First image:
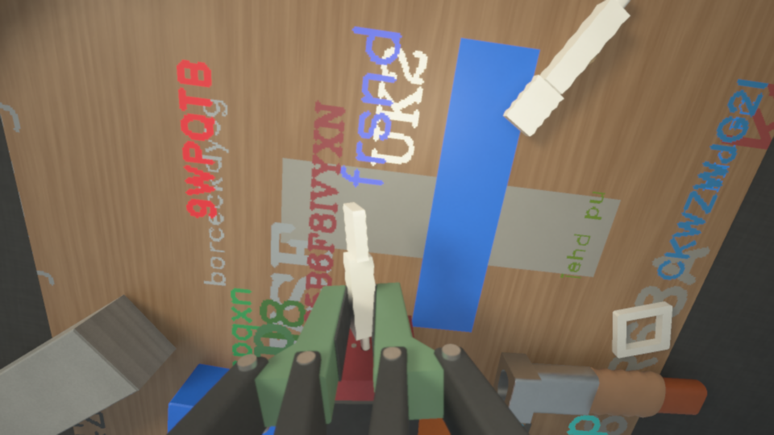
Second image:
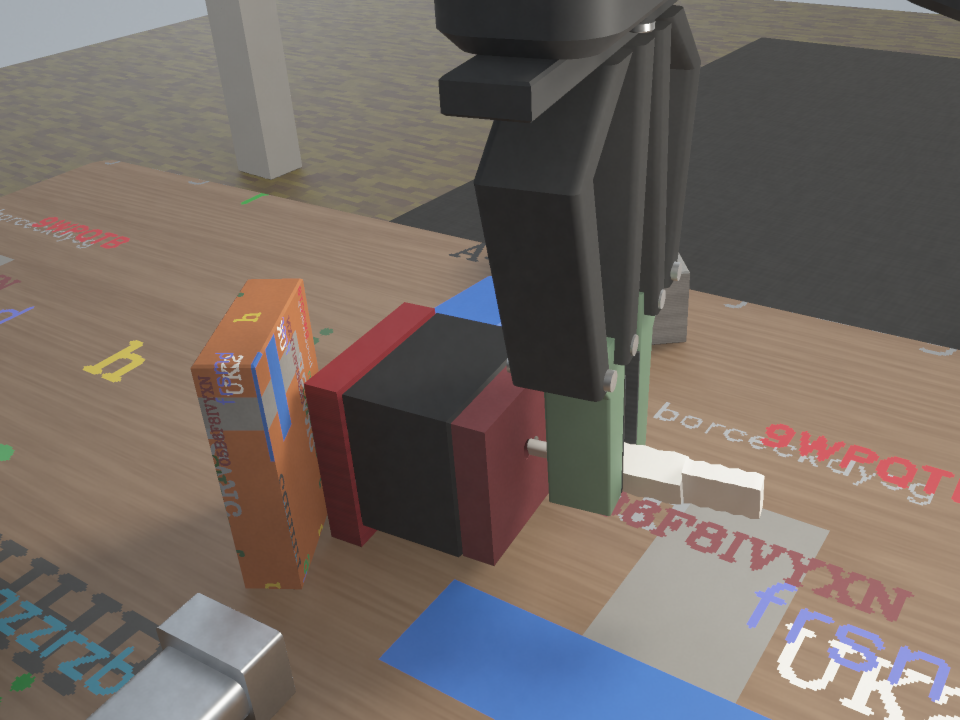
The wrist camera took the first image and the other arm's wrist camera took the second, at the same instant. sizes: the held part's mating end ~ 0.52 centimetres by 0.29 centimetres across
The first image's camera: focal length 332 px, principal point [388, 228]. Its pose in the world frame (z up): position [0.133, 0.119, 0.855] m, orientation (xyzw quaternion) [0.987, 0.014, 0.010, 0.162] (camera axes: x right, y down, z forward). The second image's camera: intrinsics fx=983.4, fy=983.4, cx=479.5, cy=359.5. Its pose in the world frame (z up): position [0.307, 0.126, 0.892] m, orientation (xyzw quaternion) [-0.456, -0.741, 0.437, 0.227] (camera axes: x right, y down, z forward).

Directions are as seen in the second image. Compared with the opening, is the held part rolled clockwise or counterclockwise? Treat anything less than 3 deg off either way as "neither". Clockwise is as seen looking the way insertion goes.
counterclockwise
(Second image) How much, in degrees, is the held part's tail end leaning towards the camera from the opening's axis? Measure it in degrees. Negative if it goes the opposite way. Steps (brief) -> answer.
If it were straight, the held part would be seen about 68° from end-on
It's seen about 72° from end-on
Its tail end leans 72 - 68 = 4° away from the camera, so its tip points towards the camera
So: -4
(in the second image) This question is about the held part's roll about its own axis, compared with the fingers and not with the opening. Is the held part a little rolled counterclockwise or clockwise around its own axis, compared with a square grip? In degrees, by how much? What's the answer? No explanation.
20 deg counterclockwise
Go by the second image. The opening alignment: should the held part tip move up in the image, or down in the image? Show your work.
Tip at [529, 446], opening at [527, 449]
Gap along the axis ≈ 0.8 mm
Pushed straight in, it lands at [527, 445]
Its miss has a component of 3.5 px up in the image
Scale that way ≈ 3.95 px/mm
Offset = 3.5 / 3.95 = 0.9 mm
So: down
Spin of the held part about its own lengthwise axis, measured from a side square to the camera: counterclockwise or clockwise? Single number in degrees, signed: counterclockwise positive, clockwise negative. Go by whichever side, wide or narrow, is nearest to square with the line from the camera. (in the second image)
-31
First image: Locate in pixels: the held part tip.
[365, 346]
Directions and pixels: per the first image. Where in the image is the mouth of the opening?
[365, 346]
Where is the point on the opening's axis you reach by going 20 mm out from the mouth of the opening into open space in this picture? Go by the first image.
[365, 302]
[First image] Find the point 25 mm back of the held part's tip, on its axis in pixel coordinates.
[360, 290]
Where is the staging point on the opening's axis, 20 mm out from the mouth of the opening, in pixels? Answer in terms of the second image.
[600, 469]
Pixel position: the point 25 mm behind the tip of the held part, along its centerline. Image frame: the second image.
[625, 467]
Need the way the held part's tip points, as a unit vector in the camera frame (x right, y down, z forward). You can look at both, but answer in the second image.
[-0.91, -0.17, 0.37]
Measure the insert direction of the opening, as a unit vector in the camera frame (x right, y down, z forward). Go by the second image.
[-0.87, -0.20, 0.44]
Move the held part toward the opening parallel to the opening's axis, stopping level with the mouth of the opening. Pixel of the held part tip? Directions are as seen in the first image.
[365, 348]
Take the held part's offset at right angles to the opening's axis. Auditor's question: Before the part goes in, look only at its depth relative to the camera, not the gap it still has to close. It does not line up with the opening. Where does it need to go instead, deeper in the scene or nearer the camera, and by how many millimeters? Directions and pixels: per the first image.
Deeper in the scene, 1.2 mm
